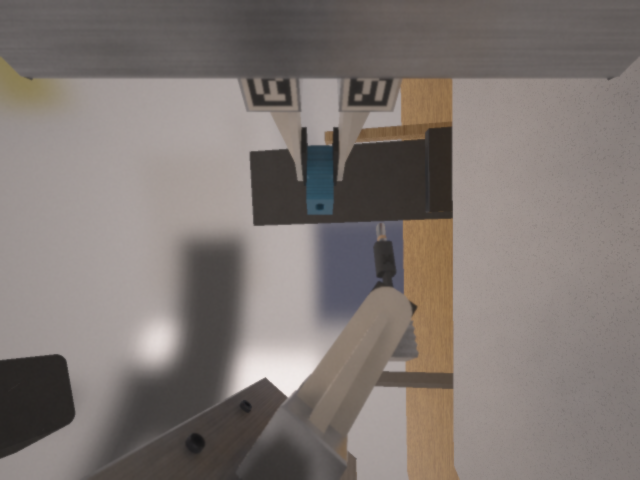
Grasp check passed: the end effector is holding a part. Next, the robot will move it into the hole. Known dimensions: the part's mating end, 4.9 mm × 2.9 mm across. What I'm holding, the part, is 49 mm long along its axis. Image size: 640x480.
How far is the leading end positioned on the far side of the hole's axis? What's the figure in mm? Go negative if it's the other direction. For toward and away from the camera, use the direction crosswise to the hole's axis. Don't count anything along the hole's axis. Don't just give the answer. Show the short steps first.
Leading end at [380, 226], hole at [320, 207]
Gap along the axis ≈ 8.3 mm
Pushed straight in, it lands at [378, 207]
Its miss has a component of 3.9 px to the far side
Scale that way ≈ 1.19 px/mm
Offset = 3.9 / 1.19 = 3.3 mm
Answer: 3.3
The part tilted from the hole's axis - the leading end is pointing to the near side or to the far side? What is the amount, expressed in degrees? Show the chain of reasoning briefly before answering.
If it were straight, the part would be seen about 66° from end-on
It's seen about 58° from end-on
Its rear end leans 66 - 58 = 8° to the near side, so its leading end points to the far side
Answer: far side, 8 degrees
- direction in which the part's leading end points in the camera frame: [0.00, -0.87, 0.50]
